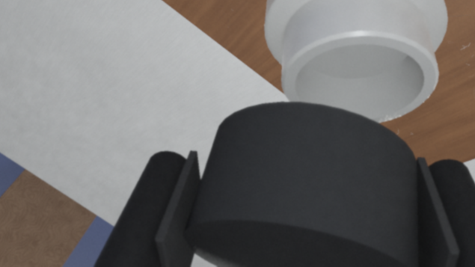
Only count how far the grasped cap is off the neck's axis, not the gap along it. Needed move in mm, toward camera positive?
-4 mm

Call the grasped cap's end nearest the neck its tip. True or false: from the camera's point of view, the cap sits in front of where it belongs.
True

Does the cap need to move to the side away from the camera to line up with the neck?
Yes

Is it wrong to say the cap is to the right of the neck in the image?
Yes

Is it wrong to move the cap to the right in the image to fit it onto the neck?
No

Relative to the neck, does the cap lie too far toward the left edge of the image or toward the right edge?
It lies too far toward the left edge.

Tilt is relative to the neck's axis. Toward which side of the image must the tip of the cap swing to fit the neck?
Left

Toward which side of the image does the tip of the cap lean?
Right

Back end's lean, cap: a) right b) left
b
